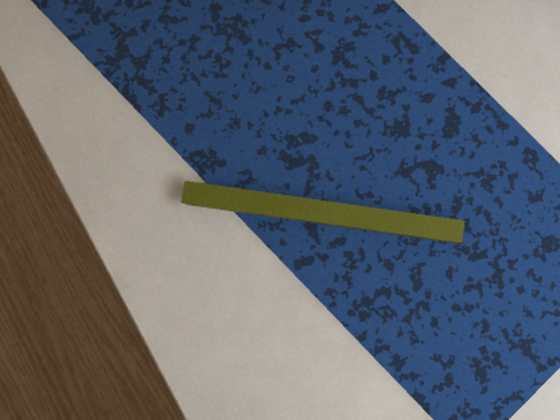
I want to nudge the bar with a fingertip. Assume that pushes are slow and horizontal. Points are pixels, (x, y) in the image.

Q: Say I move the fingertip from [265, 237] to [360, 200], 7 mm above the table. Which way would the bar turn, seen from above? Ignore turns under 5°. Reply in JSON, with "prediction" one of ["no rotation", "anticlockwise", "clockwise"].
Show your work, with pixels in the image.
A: In the image, it goes mostly right.
The center of mass is at [323, 212].
The push's line passes through the center of mass.
Pushing right, through the center of mass, slides it with almost no turn.
Answer: {"prediction": "no rotation"}
